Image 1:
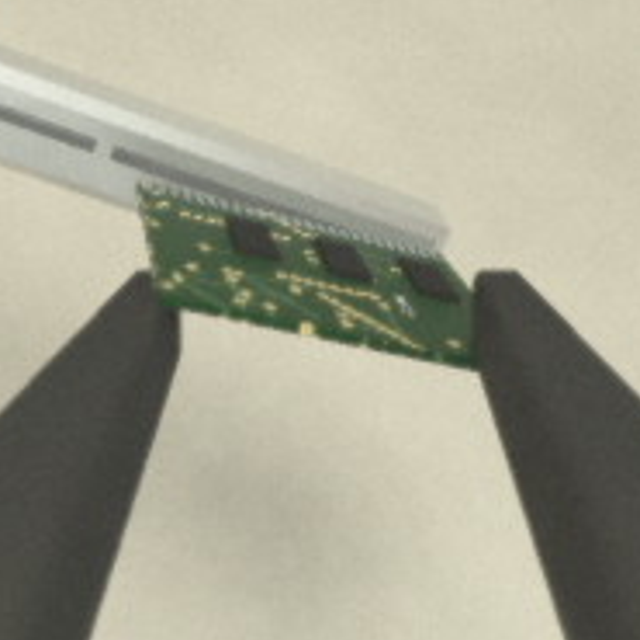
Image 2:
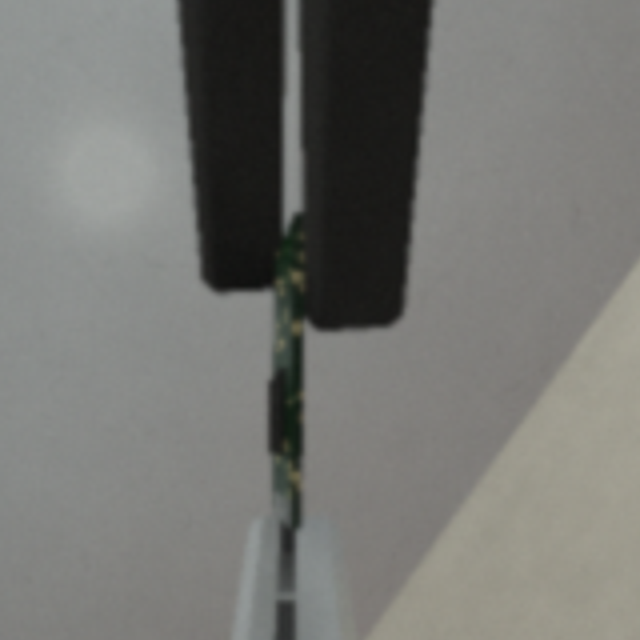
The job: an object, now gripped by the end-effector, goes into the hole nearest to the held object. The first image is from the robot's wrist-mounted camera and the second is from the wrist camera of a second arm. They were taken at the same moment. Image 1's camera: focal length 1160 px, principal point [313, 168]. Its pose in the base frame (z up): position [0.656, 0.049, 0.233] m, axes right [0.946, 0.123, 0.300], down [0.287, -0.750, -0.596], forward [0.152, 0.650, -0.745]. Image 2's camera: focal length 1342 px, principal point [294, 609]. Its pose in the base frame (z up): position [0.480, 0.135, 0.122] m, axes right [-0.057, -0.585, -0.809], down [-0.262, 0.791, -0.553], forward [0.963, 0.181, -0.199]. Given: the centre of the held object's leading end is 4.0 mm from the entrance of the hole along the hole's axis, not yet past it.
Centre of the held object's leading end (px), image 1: [294, 222]
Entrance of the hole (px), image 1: [266, 207]
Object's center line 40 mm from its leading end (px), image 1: [355, 335]
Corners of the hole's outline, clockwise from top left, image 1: [114, 145], [417, 254], [411, 267], [109, 159]
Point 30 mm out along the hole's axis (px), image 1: [274, 272]
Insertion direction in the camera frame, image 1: [-0.08, -0.26, 0.96]
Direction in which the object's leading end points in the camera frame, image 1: [-0.21, -0.32, 0.93]
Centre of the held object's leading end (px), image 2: [284, 520]
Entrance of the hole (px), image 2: [287, 551]
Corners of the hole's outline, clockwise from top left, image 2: [280, 517], [295, 517], [295, 594], [276, 594]
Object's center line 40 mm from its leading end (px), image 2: [287, 255]
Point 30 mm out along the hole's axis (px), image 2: [286, 351]
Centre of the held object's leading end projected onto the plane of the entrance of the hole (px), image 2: [284, 545]
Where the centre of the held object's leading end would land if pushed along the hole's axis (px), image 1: [292, 214]
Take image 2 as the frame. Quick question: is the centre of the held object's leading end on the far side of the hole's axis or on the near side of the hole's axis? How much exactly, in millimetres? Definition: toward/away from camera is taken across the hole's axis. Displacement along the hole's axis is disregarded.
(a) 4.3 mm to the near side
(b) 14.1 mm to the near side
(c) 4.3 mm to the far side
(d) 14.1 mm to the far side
c
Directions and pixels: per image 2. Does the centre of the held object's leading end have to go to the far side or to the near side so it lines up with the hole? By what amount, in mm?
Near side, 4.3 mm
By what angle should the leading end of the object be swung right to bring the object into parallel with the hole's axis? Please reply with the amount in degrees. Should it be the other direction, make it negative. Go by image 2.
1
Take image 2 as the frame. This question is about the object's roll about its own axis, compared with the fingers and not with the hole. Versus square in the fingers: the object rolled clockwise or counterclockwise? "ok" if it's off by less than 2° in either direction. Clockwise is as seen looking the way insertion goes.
Clockwise
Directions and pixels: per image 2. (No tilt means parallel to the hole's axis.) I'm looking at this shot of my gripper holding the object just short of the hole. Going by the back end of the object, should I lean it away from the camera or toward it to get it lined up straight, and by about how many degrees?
Toward the camera, 9°
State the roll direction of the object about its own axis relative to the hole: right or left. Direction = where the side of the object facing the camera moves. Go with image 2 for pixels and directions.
Right
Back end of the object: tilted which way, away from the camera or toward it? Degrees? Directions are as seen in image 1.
Away from the camera, 5°
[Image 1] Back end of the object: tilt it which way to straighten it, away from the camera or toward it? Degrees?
Toward the camera, 5°
